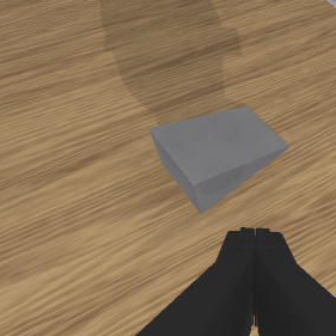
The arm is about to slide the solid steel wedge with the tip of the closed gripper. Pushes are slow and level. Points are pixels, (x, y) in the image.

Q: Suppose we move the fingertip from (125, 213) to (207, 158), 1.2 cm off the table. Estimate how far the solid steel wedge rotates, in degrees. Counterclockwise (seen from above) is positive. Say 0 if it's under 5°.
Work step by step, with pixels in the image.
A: In the image, it goes mostly right.
The center of mass is at (212, 153).
The push's line passes through the center of mass.
Pushing right, through the center of mass, slides it with almost no turn.
Answer: 0
